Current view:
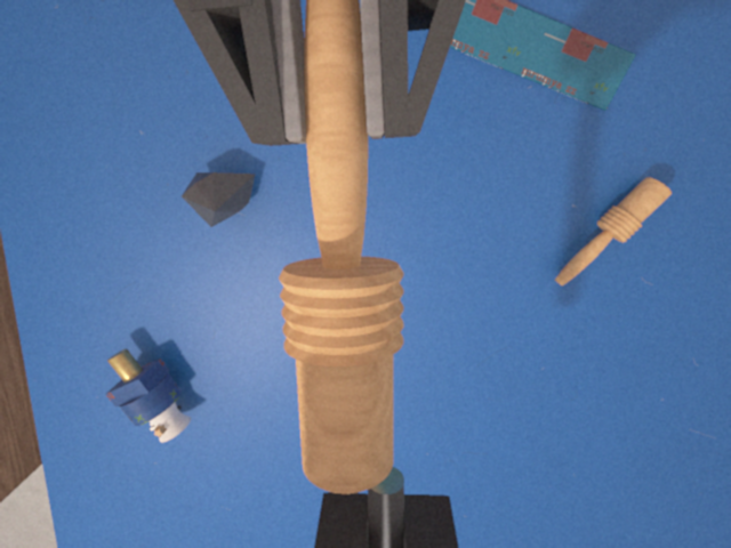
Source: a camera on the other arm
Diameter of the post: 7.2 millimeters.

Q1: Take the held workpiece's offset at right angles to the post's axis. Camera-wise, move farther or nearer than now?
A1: Farther

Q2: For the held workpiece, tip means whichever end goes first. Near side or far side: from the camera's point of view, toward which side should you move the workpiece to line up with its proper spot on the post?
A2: Far side

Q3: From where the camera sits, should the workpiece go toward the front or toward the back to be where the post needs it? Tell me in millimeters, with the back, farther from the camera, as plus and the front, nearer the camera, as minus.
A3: +2.0 mm

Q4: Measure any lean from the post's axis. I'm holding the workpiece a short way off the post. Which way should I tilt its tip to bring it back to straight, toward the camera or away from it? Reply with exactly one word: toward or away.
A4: away

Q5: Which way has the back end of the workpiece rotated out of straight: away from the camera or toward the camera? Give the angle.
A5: Away from the camera, 3°

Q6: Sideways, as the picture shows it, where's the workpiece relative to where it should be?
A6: Too far left
